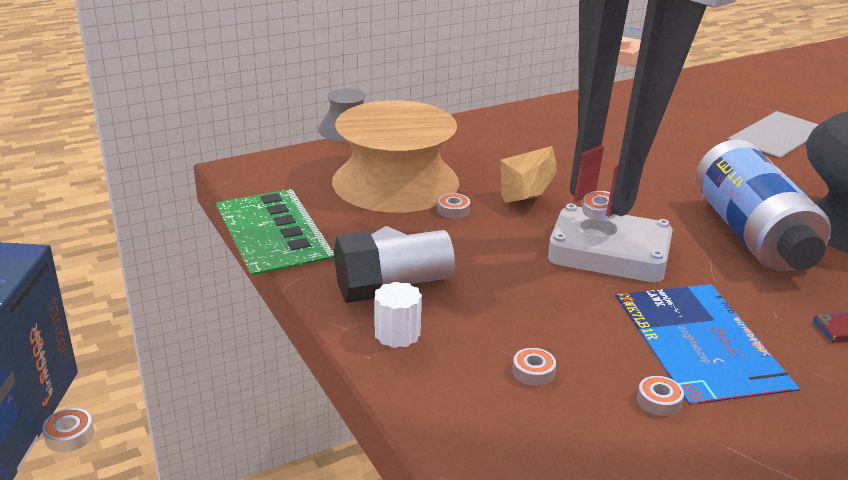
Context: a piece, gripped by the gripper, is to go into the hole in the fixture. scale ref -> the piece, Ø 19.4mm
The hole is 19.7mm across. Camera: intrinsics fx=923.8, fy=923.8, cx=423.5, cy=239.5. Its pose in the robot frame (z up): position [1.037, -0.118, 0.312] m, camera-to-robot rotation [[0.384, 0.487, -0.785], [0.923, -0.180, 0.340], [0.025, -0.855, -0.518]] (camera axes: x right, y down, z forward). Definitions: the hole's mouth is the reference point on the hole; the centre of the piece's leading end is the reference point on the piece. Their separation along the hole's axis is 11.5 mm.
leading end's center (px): (600, 210)
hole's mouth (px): (599, 226)
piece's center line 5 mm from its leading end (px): (600, 202)
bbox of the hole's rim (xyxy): [581, 218, 617, 236]
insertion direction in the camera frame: [-0.02, 0.85, 0.52]
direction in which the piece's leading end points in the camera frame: [0.07, 0.81, 0.58]
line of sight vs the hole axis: 60°
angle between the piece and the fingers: 10°
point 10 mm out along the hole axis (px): (601, 211)
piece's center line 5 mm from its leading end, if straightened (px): (601, 202)
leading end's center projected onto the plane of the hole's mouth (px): (597, 228)
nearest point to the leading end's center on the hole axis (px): (601, 208)
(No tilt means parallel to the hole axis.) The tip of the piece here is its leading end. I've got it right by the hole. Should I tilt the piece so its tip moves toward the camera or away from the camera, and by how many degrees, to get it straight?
Tip toward the camera, 5°
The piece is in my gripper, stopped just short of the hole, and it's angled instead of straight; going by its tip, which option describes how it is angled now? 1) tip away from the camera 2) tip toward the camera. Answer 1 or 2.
1
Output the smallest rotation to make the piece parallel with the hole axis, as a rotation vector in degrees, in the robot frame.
[-7, -2, 0]
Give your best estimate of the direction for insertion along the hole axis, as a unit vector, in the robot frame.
[0.00, 0.00, -1.00]
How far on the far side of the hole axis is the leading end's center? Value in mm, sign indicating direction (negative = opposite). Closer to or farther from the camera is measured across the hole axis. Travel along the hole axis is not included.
-2
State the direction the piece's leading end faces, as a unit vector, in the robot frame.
[-0.03, 0.11, -0.99]
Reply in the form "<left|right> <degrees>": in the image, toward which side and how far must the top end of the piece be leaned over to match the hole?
right 4
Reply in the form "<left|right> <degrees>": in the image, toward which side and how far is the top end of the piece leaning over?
left 4
